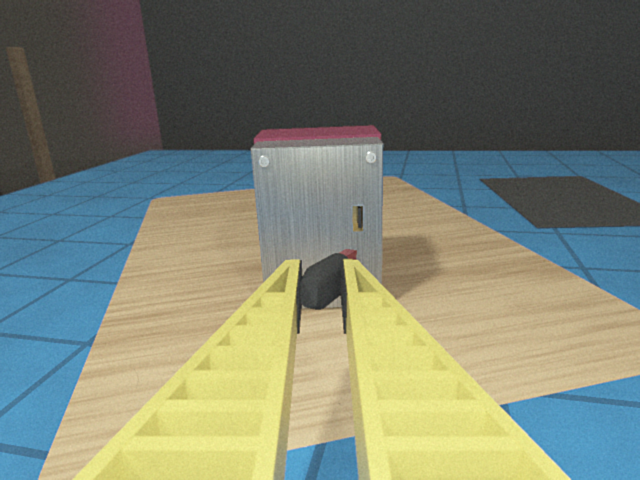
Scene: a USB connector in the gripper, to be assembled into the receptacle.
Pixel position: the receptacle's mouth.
[357, 218]
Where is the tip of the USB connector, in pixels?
[350, 265]
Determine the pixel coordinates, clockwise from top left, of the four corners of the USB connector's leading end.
[345, 248], [357, 249], [355, 281], [344, 280]
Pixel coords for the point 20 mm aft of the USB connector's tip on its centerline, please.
[330, 278]
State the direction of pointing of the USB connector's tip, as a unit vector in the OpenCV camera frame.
[0.39, -0.17, 0.90]
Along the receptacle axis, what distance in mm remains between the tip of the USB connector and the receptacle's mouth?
46 mm
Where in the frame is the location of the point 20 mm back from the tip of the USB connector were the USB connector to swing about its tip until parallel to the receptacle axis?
[354, 289]
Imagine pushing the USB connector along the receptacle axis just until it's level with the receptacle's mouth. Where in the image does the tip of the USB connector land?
[344, 225]
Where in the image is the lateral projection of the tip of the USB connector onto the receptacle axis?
[367, 257]
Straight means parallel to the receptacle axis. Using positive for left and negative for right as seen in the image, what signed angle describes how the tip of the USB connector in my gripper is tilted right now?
-21°
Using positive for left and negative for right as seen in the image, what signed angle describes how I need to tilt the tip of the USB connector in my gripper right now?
21°
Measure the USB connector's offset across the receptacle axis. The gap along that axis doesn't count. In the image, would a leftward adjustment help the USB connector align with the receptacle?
No
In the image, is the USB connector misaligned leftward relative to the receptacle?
Yes
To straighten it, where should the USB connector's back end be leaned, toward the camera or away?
It should be leaned away from the camera.
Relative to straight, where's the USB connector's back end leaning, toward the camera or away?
It's leaning toward the camera.
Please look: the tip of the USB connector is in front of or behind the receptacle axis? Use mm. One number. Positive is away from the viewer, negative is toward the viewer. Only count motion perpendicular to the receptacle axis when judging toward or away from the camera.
2
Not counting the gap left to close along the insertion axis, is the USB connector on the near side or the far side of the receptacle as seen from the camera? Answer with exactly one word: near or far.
far
